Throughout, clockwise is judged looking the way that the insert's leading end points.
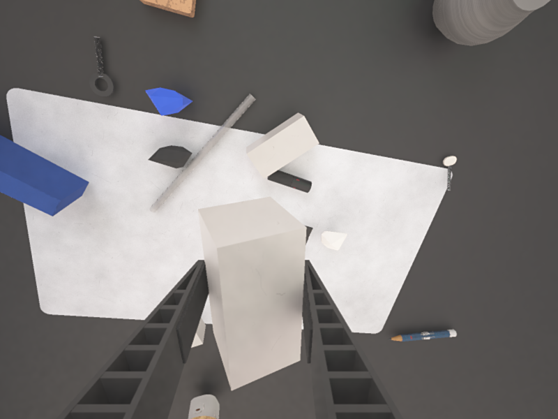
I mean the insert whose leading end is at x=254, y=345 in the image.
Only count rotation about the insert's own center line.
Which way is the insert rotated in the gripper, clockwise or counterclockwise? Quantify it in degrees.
25.0 deg counterclockwise
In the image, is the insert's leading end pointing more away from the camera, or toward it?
Away
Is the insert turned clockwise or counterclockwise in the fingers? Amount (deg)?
25.0 deg counterclockwise
